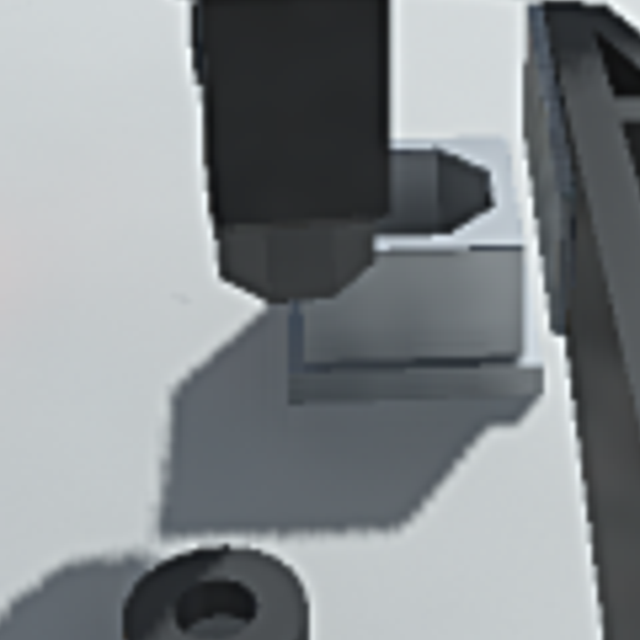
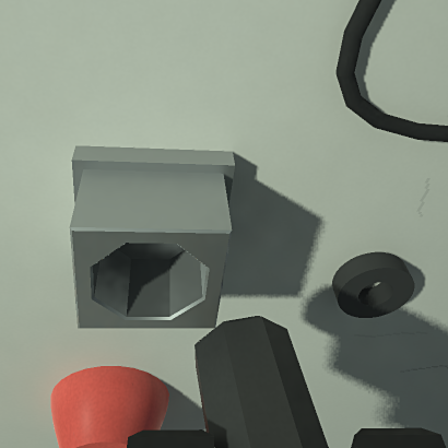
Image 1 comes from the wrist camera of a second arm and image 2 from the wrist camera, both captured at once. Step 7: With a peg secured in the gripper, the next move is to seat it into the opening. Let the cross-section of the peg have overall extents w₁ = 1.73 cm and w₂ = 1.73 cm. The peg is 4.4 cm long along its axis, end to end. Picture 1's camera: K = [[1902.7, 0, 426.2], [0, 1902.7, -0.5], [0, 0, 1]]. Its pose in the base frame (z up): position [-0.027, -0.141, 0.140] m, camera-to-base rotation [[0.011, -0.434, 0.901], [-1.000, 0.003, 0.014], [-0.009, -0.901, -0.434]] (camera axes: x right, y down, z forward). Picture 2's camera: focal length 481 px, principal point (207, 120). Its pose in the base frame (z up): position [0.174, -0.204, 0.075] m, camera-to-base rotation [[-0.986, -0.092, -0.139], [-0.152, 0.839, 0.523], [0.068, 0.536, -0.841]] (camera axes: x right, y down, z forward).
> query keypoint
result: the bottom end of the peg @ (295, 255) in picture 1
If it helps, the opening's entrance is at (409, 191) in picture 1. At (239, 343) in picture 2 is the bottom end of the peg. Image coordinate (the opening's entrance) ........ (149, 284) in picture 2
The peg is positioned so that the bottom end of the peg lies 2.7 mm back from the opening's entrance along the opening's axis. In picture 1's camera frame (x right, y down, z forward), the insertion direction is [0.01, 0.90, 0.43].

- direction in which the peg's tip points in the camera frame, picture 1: [0.00, 0.85, 0.53]
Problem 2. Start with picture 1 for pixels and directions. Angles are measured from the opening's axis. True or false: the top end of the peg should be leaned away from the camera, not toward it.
True
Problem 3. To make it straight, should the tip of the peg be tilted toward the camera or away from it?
The tip should be tilted 6.3° toward the camera.
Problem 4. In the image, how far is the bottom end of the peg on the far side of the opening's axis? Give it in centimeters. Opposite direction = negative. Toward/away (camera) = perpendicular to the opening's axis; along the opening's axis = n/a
-1.73
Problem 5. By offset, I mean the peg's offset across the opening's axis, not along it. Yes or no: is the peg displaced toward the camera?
Yes
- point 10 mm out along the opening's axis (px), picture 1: (408, 118)
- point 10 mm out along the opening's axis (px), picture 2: (147, 336)
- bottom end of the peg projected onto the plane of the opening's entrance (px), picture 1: (295, 276)
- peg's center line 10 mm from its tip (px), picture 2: (253, 397)
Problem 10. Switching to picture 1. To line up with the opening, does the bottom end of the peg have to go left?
no
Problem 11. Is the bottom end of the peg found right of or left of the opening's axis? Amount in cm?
1.34 cm left
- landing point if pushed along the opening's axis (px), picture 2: (238, 330)
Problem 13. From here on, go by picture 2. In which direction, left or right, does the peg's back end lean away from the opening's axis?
right
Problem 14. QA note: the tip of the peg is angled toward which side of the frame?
Left
